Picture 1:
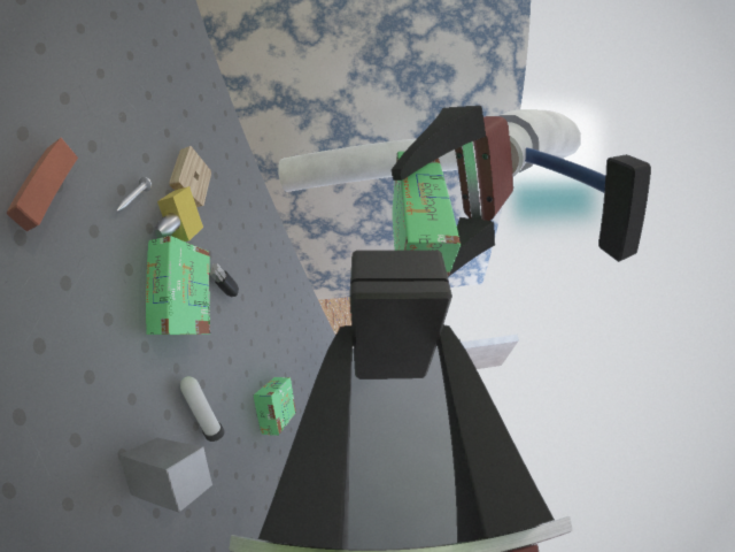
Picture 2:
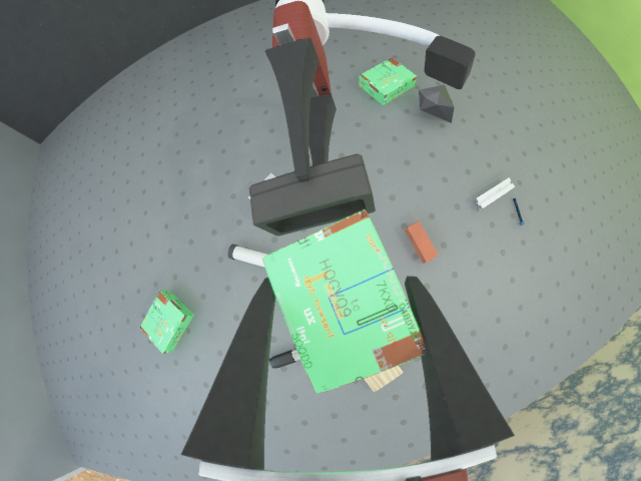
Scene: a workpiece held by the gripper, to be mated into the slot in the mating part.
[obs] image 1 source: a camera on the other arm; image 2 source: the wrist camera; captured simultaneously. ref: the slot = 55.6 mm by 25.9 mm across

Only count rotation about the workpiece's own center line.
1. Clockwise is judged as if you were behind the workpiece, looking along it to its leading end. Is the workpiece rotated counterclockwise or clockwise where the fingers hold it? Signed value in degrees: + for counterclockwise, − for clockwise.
16
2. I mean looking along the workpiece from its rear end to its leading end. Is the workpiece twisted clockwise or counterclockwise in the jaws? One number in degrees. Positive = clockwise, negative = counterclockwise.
-16
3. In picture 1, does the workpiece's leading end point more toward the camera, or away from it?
toward
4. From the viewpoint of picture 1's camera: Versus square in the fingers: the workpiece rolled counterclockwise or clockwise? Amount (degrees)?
16° clockwise
